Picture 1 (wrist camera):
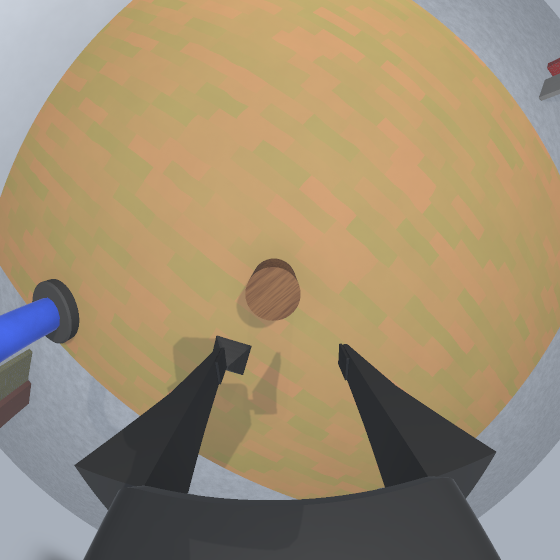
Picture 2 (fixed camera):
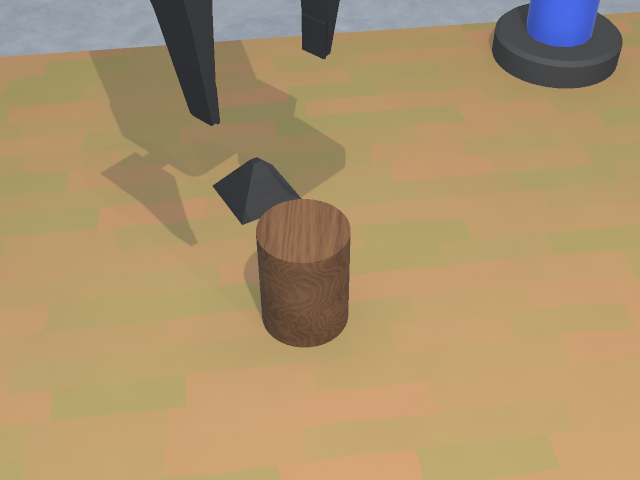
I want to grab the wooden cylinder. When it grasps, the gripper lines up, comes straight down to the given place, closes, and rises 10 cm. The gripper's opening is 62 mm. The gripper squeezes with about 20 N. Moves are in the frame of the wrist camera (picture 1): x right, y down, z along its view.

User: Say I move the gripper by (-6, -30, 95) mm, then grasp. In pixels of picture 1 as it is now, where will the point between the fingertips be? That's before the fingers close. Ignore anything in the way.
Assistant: (274, 292)

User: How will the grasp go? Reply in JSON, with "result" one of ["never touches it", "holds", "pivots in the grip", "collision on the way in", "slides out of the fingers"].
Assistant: {"result": "holds"}

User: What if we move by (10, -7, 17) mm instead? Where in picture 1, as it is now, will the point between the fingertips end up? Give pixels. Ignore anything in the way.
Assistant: (299, 337)

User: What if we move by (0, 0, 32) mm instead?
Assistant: (281, 342)
